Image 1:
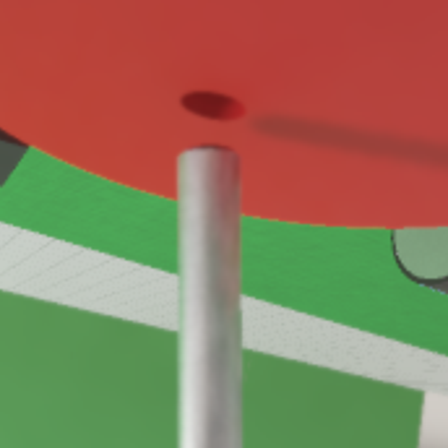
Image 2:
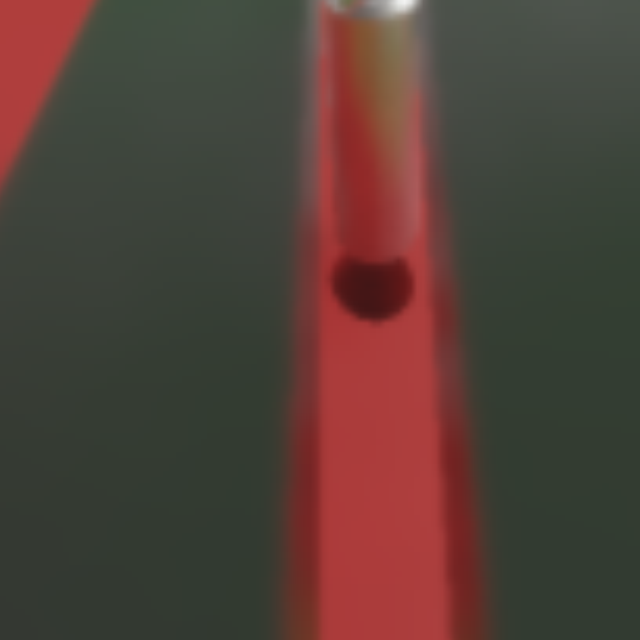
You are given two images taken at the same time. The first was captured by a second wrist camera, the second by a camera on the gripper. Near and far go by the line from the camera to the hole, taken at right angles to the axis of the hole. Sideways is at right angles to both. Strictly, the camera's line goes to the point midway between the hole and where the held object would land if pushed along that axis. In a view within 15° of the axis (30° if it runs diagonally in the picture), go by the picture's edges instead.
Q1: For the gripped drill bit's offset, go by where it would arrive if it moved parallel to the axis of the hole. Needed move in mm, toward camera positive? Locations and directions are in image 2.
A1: 2.7 mm
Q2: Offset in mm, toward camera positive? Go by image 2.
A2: -2.7 mm
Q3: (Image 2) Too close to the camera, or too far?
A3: Too far.
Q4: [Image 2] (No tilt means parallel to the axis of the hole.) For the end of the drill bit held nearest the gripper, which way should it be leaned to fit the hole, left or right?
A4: right
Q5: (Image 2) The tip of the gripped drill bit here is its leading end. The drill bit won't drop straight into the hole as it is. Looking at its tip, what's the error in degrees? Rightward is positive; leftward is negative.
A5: +11°
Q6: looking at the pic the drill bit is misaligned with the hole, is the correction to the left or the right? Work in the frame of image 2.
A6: to the right
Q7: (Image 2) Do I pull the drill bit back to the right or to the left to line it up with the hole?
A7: right
